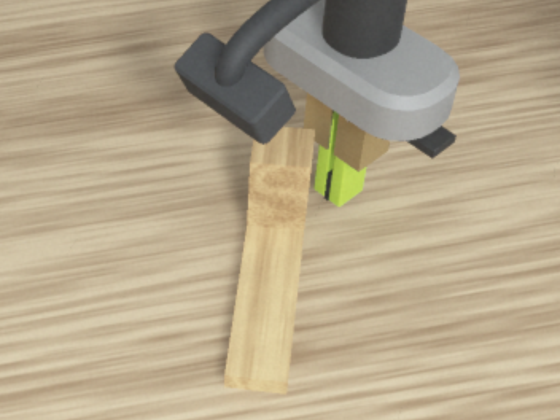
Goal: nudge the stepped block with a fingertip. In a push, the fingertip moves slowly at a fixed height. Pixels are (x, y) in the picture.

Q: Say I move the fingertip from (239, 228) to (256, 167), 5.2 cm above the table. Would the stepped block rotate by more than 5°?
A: Yes.
